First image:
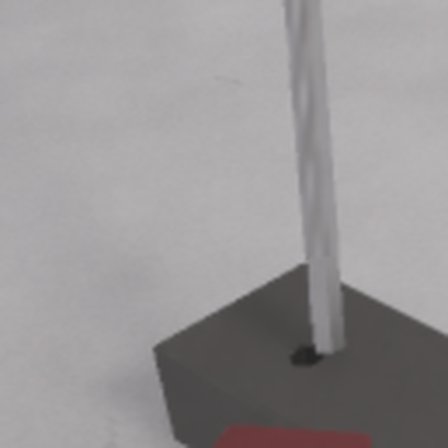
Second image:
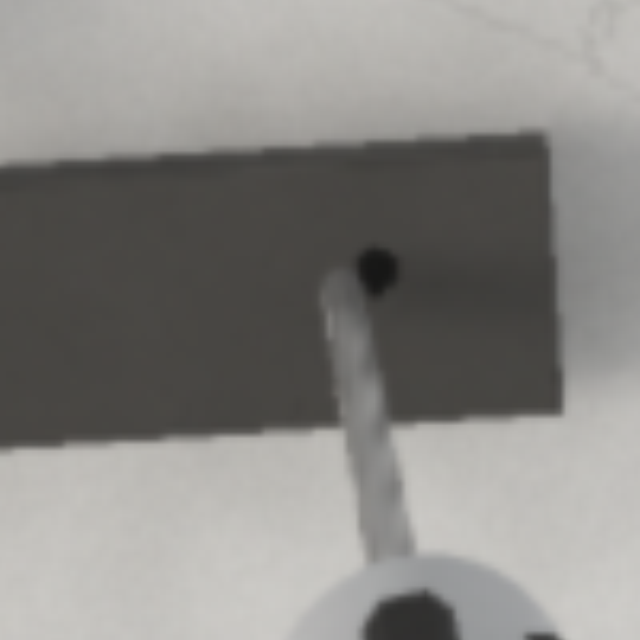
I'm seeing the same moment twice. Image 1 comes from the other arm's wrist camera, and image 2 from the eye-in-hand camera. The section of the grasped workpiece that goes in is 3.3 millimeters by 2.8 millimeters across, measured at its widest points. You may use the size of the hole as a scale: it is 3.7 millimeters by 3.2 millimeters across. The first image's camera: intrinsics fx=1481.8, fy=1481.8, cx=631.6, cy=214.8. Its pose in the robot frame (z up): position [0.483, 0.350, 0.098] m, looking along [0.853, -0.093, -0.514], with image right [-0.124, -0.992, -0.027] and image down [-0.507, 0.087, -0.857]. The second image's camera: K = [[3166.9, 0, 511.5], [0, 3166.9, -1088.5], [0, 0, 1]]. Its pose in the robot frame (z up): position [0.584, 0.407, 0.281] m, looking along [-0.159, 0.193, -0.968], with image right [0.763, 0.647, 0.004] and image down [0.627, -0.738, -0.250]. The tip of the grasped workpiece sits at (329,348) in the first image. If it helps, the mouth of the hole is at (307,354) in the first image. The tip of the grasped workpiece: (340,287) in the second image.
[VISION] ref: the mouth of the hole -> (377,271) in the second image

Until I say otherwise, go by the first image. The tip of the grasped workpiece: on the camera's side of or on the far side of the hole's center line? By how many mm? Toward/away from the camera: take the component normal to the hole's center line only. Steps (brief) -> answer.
Leading end at (329,348), hole at (307,354)
Gap along the axis ≈ 1.7 mm
Pushed straight in, it lands at (331,361)
Its miss has a component of 11.2 px towards the camera
Scale that way ≈ 5.89 px/mm
Offset = 11.2 / 5.89 = 1.9 mm
Final answer: Camera's side, 1.9 mm
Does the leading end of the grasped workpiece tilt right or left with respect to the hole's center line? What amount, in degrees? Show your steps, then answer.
Leading end at (329,348)
20 mm back along its center line: (314,150)
If it were straight, that would be at (300,167)
The difference has a component of 16.9 px right
At about 11.21 px/mm, that's 16.9 / 11.21 = 1.5 mm
Its back end leans asin(1.5 / 20) = 4° that way, so its leading end points left
Final answer: Left, 4°
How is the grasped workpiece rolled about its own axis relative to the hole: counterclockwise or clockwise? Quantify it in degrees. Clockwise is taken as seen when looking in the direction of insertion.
Hard to tell from this view: somewhere between 20° clockwise and 16° counterclockwise. A closer look or another angle would help.
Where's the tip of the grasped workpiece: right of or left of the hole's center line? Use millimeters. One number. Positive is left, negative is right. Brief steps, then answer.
Leading end at (329,348), hole at (307,354)
Gap along the axis ≈ 1.7 mm
Pushed straight in, it lands at (331,361)
Its miss has a component of 23.1 px right
Scale that way ≈ 10.48 px/mm
Offset = 23.1 / 10.48 = 2.2 mm
Final answer: -2.2
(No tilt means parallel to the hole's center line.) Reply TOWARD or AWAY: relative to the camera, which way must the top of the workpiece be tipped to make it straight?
TOWARD
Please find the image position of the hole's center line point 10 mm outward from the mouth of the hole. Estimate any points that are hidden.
(292,269)
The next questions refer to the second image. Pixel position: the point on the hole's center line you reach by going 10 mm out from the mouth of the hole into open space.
(372,293)
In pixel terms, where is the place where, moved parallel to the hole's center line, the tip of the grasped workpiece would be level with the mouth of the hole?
(341,283)
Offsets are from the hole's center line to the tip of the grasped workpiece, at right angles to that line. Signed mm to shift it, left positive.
-2.8 mm
